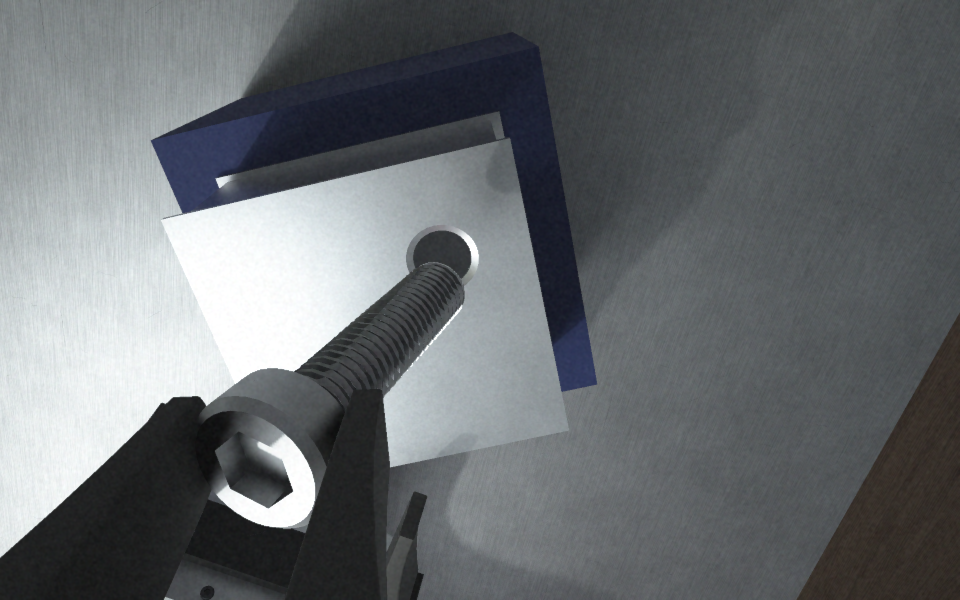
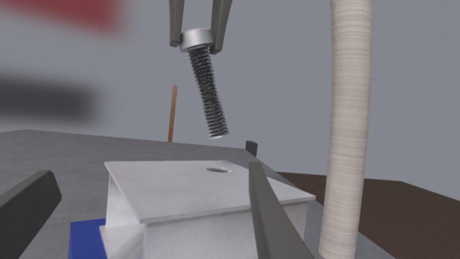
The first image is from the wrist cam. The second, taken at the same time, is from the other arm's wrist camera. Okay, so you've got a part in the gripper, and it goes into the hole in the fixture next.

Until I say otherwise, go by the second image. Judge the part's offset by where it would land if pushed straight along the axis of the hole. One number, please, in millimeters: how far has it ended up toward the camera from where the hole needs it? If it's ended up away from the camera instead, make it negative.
-1 mm

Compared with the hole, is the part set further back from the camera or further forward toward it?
Further back

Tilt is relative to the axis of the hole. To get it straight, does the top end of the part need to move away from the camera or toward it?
Away

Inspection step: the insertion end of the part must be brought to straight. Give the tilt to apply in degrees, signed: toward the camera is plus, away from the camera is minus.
6°

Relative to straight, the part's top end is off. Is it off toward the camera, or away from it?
toward

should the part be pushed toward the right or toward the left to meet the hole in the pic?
toward the right

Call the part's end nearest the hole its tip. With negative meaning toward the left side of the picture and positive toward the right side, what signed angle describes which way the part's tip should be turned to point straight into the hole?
-20°
